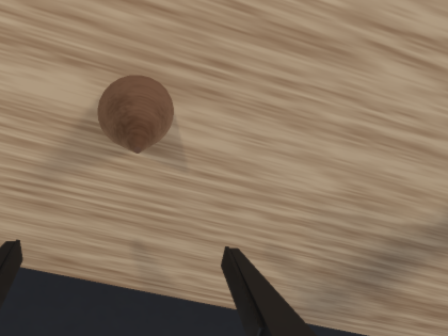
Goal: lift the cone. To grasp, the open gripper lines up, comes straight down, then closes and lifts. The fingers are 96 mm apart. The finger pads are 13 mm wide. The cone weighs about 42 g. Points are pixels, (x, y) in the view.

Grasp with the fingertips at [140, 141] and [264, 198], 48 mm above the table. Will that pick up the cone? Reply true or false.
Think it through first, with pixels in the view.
Way in: a finger hits the cone at [140, 151].
Answer: false
